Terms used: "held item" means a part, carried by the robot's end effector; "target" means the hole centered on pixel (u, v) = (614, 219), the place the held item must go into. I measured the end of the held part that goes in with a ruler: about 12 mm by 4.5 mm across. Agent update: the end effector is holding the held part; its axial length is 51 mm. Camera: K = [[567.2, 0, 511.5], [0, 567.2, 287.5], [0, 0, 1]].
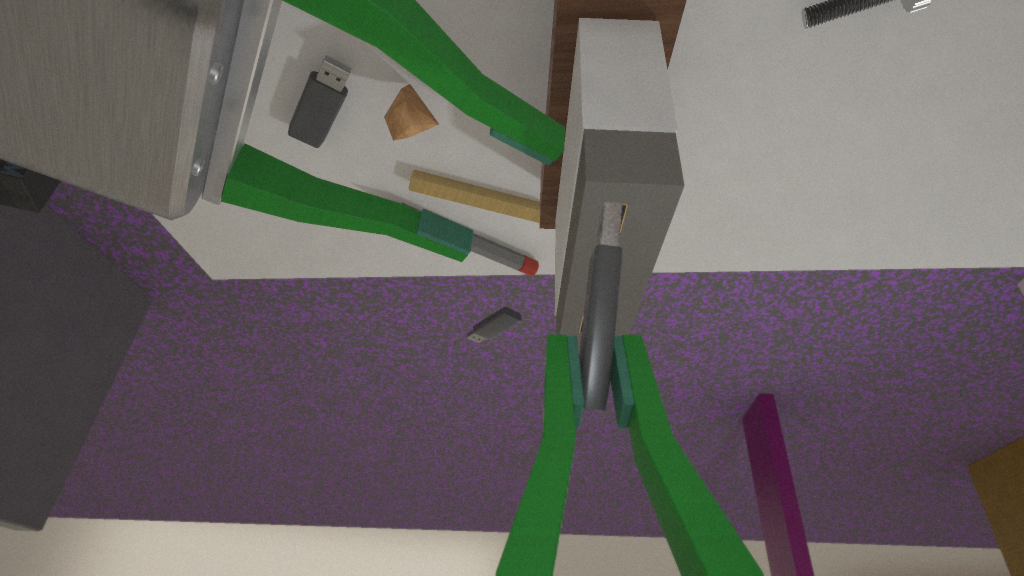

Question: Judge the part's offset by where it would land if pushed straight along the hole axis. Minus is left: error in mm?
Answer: -0.7 mm

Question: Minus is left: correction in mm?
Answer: 0.7 mm

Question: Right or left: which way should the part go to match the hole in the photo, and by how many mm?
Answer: Right, 0.7 mm

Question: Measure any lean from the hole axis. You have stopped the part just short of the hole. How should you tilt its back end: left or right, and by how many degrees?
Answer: Right, 9°

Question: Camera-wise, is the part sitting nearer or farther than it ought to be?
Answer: nearer

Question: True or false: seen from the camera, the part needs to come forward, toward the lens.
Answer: False

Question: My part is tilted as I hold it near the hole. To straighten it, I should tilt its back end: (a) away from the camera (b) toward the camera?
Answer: b

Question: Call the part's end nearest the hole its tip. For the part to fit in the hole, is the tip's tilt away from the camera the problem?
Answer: No

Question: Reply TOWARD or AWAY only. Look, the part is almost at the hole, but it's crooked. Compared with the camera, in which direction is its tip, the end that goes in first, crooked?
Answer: TOWARD
